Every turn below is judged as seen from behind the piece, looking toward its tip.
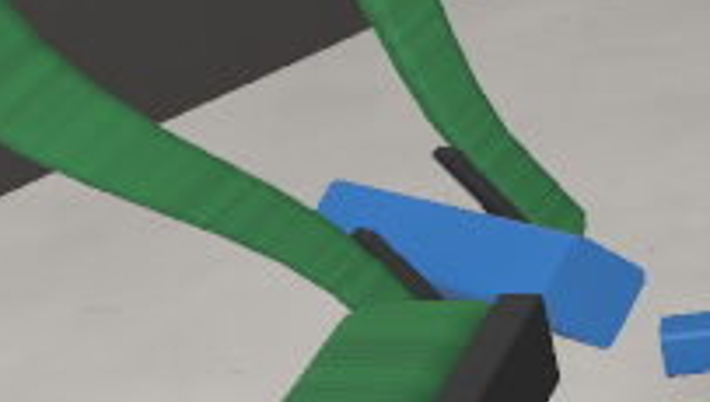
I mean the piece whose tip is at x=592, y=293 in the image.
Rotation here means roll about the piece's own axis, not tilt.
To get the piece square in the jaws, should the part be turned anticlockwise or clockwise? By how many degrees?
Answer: anticlockwise, 17°
